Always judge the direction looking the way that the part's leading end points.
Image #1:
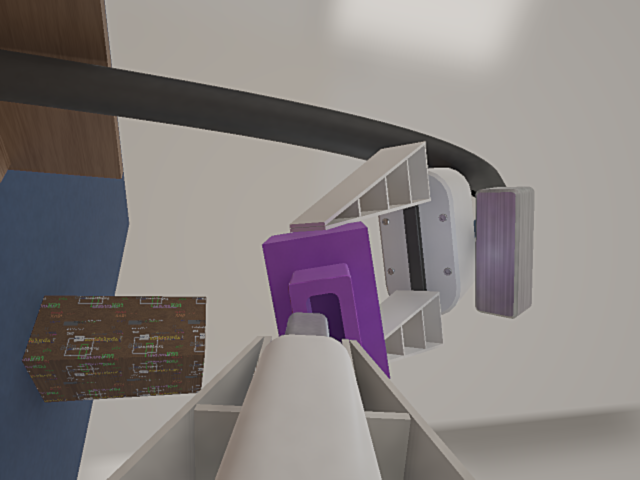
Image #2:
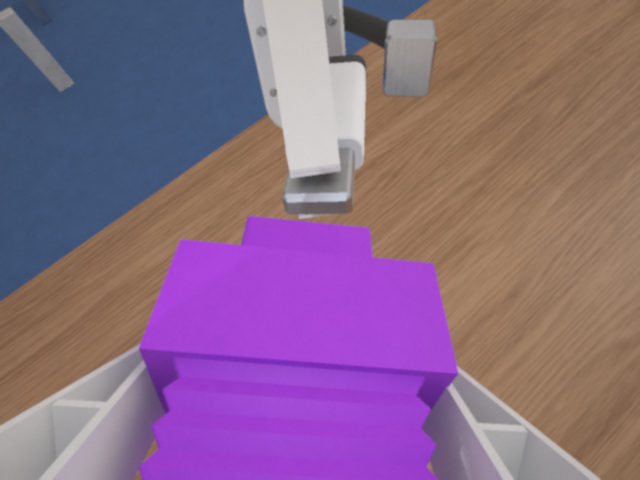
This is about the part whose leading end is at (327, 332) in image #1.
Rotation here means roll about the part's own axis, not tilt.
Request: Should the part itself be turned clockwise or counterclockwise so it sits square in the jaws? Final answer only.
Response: Counterclockwise

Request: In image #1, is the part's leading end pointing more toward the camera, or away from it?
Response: Toward
